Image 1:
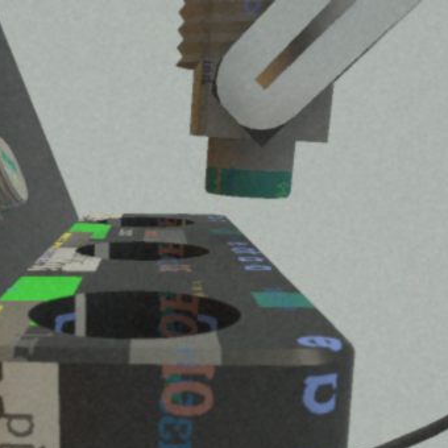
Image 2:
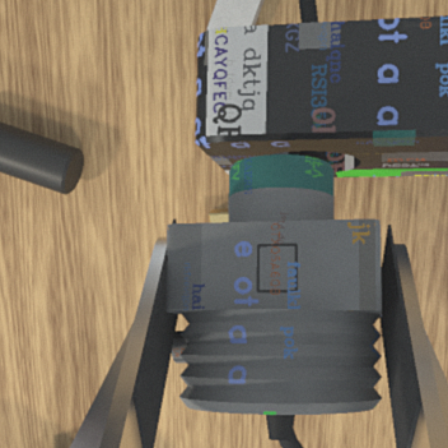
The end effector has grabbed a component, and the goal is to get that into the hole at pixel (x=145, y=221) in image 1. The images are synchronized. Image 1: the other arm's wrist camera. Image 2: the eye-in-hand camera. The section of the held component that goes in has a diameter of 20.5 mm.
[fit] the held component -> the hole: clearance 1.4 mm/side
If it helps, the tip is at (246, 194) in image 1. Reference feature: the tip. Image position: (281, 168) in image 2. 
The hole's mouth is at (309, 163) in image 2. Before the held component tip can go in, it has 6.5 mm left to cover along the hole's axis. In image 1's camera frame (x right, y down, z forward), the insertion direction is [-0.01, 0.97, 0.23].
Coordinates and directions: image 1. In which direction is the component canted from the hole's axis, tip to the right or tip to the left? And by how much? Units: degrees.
left, 2.5°
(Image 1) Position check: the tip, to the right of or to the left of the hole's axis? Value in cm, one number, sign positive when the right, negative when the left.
2.40
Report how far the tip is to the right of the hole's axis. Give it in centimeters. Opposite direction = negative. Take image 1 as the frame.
2.40
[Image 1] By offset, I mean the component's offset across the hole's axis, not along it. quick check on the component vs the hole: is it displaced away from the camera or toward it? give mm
away from the camera, 4.0 mm
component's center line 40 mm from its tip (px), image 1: (262, 15)
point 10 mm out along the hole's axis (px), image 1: (146, 179)
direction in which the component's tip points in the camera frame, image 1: [-0.05, 0.97, 0.25]
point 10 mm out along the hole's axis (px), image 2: (308, 206)
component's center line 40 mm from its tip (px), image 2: (280, 375)
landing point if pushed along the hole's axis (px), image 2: (282, 135)
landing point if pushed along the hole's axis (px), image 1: (245, 221)
